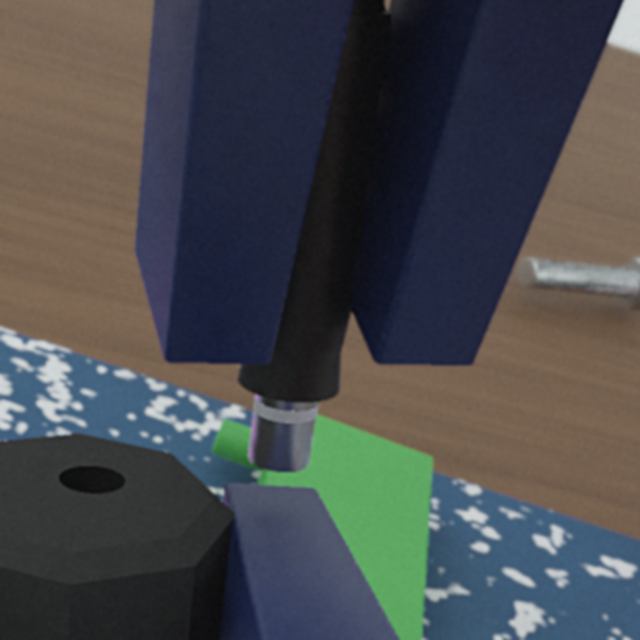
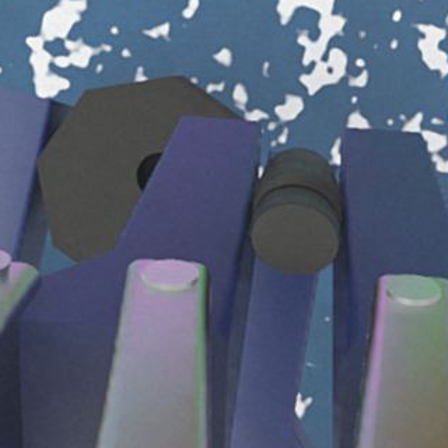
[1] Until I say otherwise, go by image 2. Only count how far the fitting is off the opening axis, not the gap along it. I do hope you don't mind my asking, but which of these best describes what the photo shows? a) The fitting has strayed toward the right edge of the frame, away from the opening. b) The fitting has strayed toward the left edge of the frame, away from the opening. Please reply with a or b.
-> a
